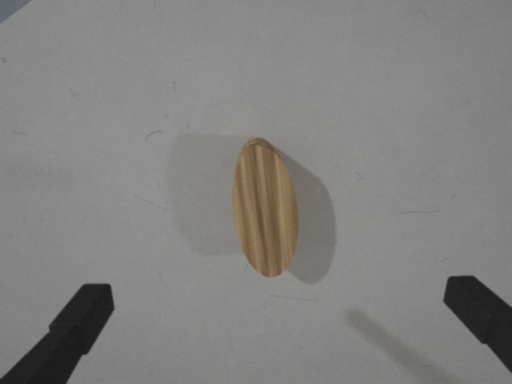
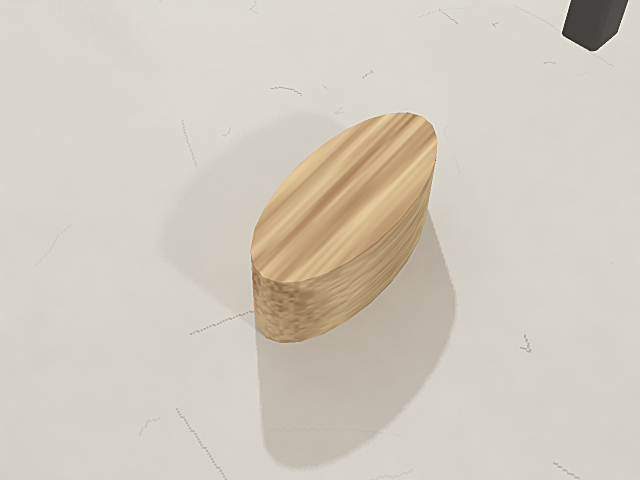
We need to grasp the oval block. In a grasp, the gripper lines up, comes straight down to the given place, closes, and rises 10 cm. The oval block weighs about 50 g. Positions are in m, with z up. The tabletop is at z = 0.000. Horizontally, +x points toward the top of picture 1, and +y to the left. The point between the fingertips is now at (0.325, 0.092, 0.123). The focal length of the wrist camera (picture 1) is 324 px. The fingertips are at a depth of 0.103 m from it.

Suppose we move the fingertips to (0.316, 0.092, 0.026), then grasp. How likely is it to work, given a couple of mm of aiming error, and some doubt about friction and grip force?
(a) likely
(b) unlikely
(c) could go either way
a

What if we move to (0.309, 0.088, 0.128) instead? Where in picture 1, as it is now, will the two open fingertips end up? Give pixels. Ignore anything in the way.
(128, 348) and (458, 339)

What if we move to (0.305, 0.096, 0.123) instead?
(110, 347) and (423, 339)

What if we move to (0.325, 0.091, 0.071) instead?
(160, 227) and (382, 223)

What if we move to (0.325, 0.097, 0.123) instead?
(97, 296) and (429, 289)

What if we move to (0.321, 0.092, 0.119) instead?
(120, 298) and (434, 291)

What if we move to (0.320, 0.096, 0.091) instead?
(136, 257) and (388, 252)

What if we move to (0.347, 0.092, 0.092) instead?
(138, 197) and (408, 193)
